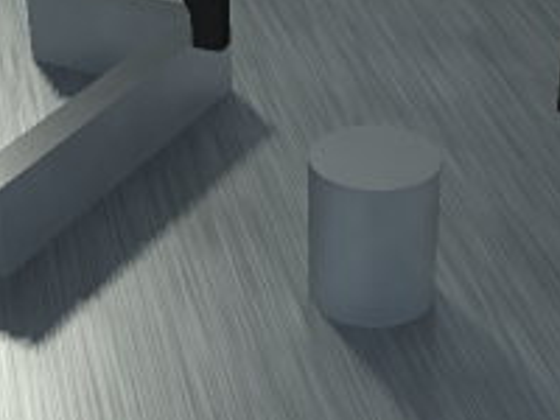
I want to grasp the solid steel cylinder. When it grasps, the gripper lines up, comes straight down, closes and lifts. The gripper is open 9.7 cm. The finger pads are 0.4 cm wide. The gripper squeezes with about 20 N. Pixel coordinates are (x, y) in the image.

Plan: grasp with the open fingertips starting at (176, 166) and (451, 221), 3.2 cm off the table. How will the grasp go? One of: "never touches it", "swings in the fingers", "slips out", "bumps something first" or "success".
success
